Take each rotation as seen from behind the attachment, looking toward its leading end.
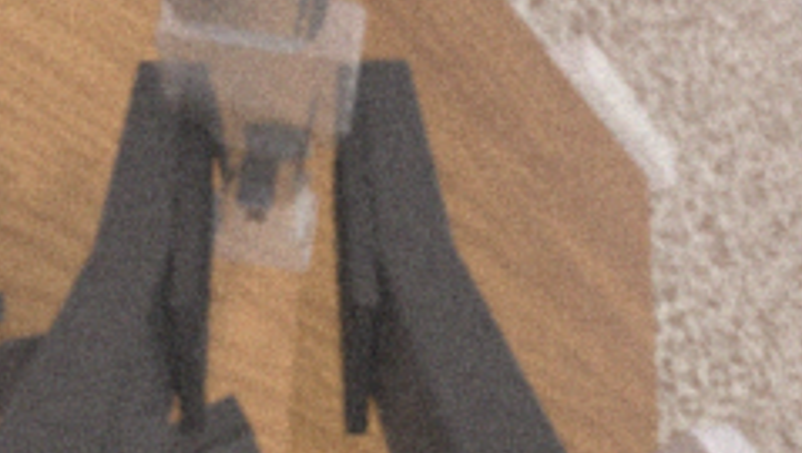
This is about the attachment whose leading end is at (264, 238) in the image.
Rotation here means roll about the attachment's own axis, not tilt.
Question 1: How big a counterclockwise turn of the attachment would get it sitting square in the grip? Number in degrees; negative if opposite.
9.9

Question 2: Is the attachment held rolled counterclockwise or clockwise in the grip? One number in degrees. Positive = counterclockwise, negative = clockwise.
-9.9
